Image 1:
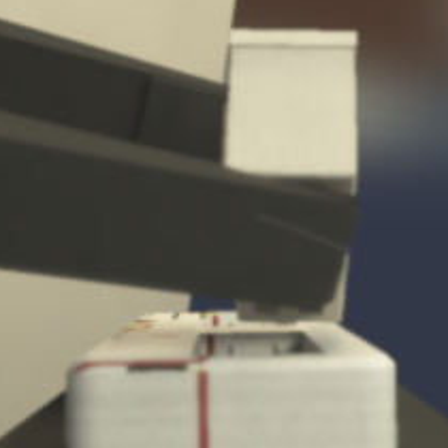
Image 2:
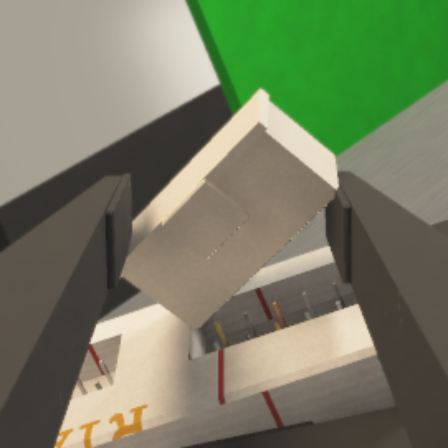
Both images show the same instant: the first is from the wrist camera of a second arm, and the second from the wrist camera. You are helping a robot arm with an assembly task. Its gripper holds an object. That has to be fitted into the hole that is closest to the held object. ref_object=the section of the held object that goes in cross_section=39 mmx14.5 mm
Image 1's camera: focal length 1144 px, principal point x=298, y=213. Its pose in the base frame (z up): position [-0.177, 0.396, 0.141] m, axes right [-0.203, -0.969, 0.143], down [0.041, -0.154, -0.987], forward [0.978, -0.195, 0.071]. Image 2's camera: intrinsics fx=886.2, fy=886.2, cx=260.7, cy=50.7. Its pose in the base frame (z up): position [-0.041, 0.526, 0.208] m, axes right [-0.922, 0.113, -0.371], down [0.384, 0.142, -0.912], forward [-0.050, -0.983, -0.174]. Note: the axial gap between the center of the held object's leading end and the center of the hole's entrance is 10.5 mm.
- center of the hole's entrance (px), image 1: x=254, y=341
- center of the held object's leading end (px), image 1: x=290, y=257
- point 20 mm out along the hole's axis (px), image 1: x=252, y=182
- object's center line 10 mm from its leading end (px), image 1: x=290, y=189
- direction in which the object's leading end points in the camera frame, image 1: [-0.01, 0.86, -0.50]
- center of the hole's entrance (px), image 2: x=287, y=301
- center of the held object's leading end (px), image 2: x=267, y=243
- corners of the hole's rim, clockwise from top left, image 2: x=191, y=310, x=381, y=246, x=394, y=291, x=188, y=360
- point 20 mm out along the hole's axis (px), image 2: x=250, y=213
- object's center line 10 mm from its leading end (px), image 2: x=226, y=211
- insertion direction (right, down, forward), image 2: [0.35, 0.88, 0.33]
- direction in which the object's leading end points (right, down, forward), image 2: [0.75, 0.63, 0.20]
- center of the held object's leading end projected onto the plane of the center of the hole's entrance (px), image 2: x=285, y=287
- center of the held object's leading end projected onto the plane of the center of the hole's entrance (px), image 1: x=291, y=341
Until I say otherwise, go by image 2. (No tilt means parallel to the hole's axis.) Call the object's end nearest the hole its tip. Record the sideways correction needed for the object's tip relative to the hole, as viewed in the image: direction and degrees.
Left, 27°
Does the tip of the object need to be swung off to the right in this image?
No.
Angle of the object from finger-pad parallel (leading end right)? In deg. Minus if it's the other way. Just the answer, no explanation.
48
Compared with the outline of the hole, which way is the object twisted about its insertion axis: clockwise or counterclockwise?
It's twisted clockwise.
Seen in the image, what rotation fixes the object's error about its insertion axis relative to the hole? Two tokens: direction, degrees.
anticlockwise 3
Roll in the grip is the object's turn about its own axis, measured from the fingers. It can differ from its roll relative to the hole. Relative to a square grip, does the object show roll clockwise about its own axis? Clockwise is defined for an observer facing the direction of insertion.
yes
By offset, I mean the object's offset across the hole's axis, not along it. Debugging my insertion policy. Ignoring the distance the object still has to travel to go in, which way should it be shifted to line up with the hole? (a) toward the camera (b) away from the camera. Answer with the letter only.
a
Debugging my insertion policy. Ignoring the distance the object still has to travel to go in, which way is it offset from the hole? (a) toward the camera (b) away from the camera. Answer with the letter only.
b
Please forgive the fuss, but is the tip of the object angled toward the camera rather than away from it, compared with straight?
Yes
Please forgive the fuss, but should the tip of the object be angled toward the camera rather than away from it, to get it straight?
No
